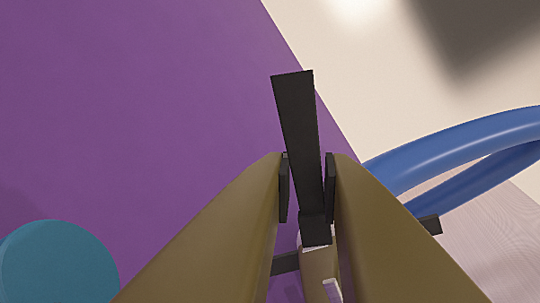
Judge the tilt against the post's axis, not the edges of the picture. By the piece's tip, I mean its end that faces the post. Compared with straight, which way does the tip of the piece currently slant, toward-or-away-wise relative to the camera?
Toward the camera
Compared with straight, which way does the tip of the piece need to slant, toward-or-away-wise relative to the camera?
Away from the camera
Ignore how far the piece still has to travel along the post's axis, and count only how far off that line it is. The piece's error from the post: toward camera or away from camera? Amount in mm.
Away from camera, 7 mm.
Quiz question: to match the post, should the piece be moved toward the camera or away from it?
Toward it
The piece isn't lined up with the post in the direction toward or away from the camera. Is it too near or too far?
Too far
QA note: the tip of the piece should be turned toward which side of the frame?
Right
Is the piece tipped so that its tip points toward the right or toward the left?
Its tip points toward the left.
